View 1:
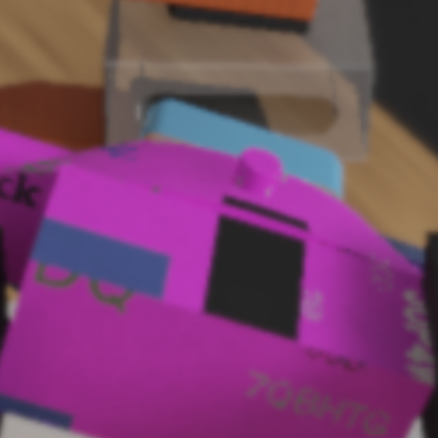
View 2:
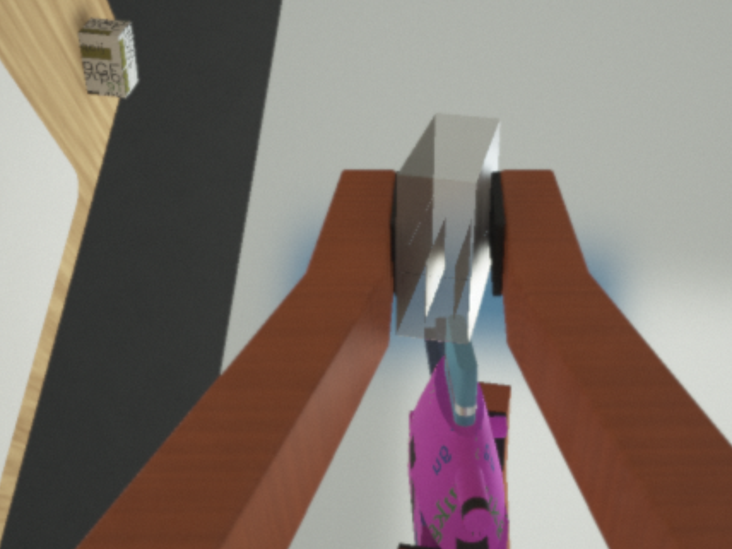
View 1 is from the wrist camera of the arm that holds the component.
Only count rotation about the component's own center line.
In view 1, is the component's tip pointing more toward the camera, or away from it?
Away
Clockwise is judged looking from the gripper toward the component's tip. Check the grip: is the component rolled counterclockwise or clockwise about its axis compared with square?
Clockwise
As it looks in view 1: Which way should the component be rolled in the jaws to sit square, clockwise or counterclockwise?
Counterclockwise
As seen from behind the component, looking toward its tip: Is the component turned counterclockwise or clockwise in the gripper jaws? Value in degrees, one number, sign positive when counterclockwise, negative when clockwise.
-17
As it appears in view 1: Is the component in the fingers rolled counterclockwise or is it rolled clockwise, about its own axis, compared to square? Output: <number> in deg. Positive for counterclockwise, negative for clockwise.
-17
